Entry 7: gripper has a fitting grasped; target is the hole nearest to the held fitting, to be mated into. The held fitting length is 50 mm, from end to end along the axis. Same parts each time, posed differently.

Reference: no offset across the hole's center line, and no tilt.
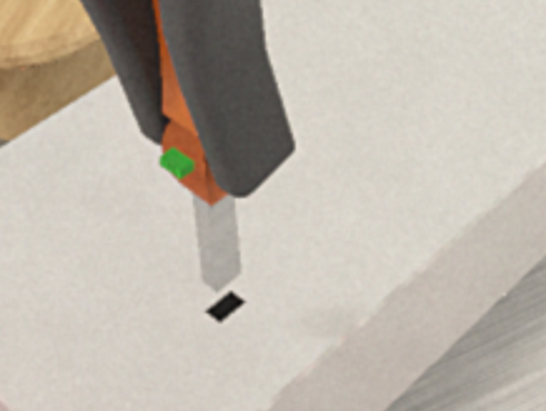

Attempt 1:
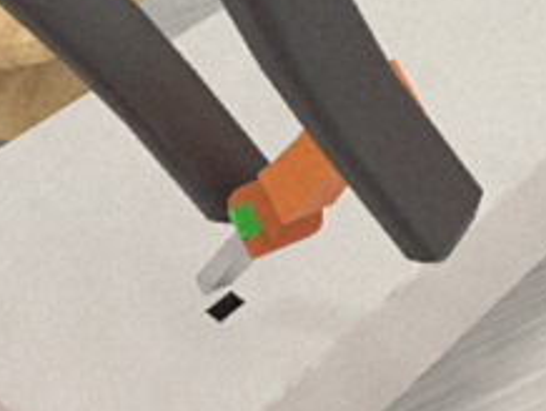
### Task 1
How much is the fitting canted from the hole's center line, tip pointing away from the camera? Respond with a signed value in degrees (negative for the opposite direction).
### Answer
23
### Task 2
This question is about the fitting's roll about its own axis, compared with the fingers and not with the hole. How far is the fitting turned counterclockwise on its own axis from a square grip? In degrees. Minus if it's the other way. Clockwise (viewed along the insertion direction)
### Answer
-3
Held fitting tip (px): (212, 281)
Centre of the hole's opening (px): (225, 306)
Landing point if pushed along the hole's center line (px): (214, 299)

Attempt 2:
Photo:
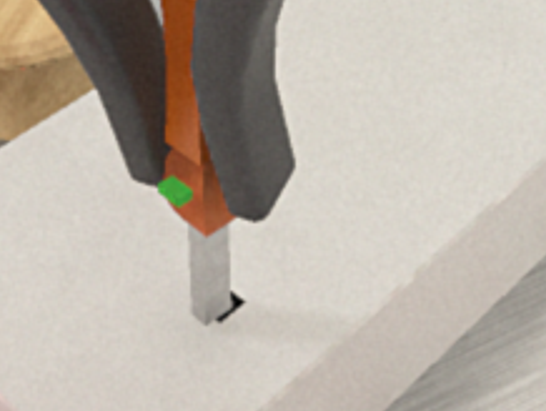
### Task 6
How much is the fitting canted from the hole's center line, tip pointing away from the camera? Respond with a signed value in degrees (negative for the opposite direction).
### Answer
-3
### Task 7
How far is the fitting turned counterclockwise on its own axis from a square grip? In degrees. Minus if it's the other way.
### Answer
-18
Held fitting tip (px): (211, 312)
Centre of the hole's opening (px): (225, 306)
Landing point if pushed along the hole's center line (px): (211, 315)

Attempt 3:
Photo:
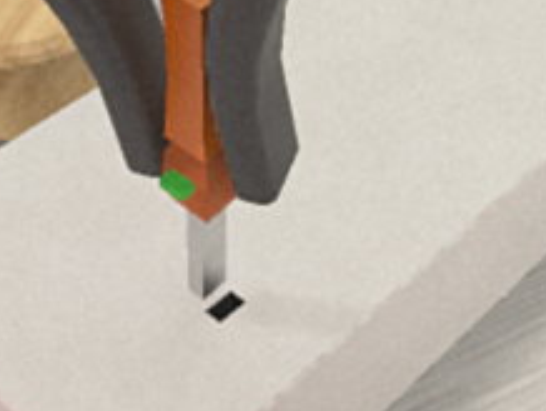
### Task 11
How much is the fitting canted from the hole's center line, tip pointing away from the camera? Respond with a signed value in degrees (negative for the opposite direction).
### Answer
5
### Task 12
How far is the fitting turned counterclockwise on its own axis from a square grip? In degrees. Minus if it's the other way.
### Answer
-19
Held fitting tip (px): (207, 285)
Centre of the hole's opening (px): (225, 306)
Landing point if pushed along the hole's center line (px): (209, 298)

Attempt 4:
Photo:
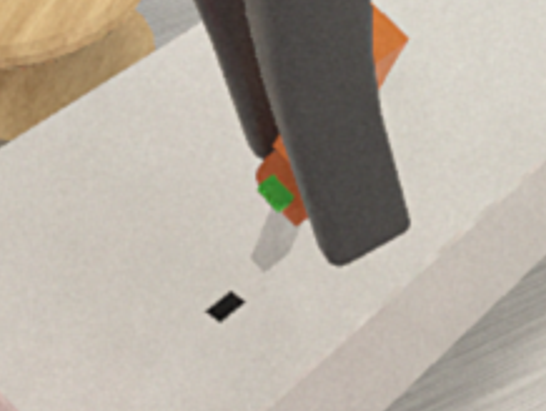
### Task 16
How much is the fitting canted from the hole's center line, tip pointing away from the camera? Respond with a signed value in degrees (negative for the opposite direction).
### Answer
20
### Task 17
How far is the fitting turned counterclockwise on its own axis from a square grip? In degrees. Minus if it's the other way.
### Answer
21
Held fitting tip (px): (269, 256)
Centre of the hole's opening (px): (225, 306)
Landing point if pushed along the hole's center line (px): (272, 291)

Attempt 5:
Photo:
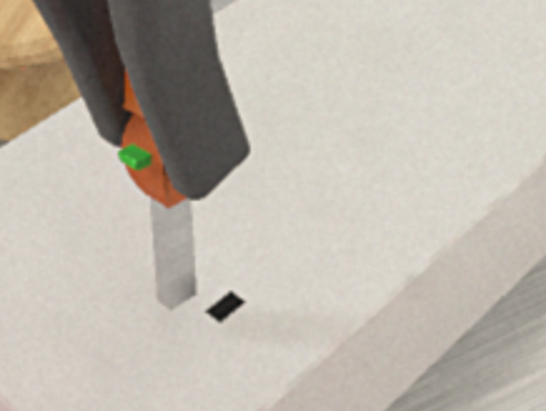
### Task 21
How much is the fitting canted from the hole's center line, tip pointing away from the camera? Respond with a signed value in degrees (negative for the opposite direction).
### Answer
-11
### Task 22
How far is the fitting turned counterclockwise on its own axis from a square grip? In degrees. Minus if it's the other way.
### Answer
0
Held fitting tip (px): (177, 298)
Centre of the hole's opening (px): (225, 306)
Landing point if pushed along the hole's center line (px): (179, 314)

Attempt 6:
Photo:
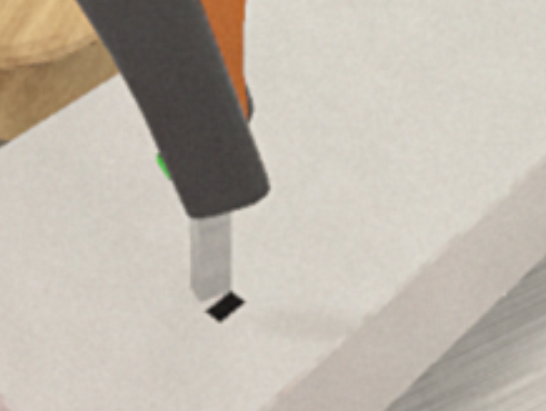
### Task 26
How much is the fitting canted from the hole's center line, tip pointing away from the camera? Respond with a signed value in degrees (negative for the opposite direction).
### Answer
-1
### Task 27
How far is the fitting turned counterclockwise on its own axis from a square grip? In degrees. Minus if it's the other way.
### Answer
20
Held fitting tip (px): (210, 290)
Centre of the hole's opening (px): (225, 306)
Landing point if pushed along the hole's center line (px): (213, 310)

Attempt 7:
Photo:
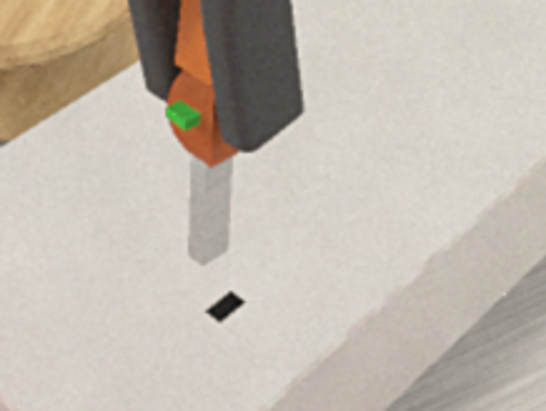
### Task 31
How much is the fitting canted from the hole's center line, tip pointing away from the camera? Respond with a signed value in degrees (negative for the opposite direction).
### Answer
-5
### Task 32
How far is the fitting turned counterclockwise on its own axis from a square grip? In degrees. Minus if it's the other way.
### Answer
0
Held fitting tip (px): (208, 253)
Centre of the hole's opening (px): (225, 306)
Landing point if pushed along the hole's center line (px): (214, 312)
